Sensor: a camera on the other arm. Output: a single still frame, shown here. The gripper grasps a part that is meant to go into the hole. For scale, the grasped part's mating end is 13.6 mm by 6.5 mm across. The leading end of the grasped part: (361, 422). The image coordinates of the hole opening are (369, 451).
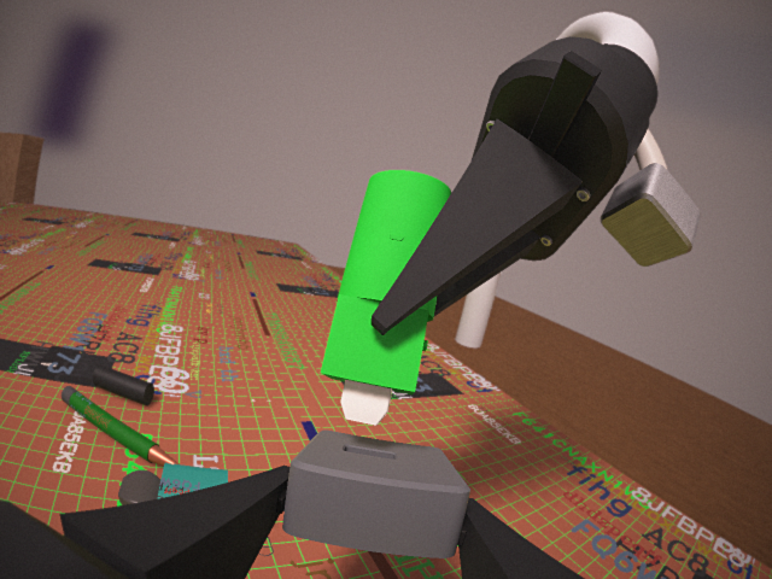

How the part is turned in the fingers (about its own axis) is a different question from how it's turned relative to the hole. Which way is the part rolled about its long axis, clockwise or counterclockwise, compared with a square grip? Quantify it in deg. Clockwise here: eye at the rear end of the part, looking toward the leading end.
1° clockwise
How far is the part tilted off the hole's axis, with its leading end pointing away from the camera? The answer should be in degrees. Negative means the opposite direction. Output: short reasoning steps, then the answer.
If it were straight, the part would be seen about 80° from end-on
It's seen about 88° from end-on
Its rear end leans 88 - 80 = 8° away from the camera, so its leading end points towards the camera
Answer: -8
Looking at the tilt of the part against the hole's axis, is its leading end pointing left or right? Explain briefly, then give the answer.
Leading end at (361, 422)
50 mm back along its center line: (394, 263)
If it were straight, that would be at (390, 255)
The difference has a component of 5.0 px right
At about 3.22 px/mm, that's 5.0 / 3.22 = 1.6 mm
Its rear end leans asin(1.6 / 50) = 2° that way, so its leading end points left
Answer: left
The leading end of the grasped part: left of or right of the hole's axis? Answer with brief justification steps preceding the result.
Leading end at (361, 422), hole at (369, 451)
Gap along the axis ≈ 8.4 mm
Pushed straight in, it lands at (357, 449)
Its miss has a component of 13.2 px left
Scale that way ≈ 3.49 px/mm
Offset = 13.2 / 3.49 = 3.8 mm
Answer: left
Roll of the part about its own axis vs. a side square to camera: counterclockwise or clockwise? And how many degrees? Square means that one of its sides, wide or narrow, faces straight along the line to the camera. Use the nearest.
5° clockwise
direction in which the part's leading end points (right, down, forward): [-0.19, 0.92, -0.34]
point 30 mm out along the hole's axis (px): (387, 351)
